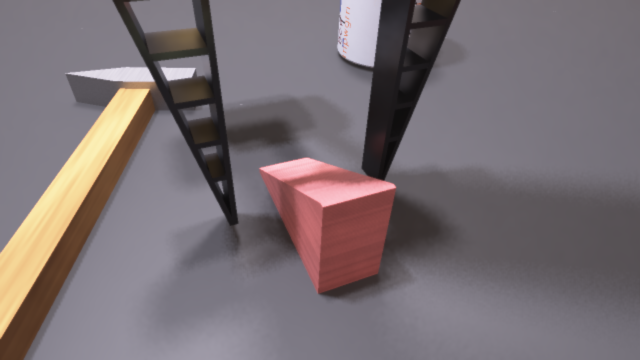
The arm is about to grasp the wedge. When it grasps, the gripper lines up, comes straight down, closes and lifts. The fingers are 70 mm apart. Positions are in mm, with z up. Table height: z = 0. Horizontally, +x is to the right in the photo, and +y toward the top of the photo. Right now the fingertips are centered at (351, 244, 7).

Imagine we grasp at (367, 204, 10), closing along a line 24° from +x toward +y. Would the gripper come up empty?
No.
